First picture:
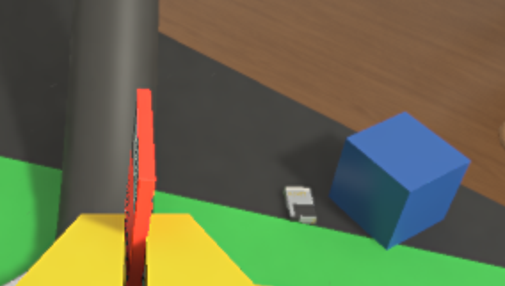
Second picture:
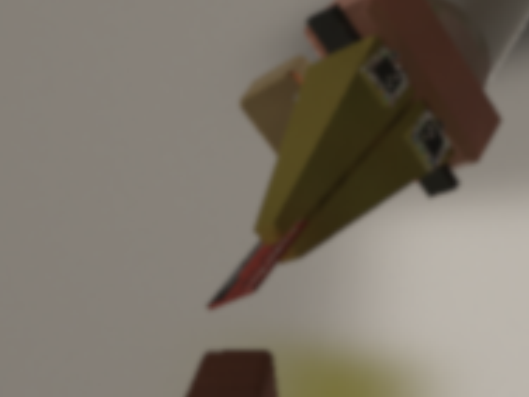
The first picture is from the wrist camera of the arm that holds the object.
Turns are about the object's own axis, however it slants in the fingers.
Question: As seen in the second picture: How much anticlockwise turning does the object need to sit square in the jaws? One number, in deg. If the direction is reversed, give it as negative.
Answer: -6
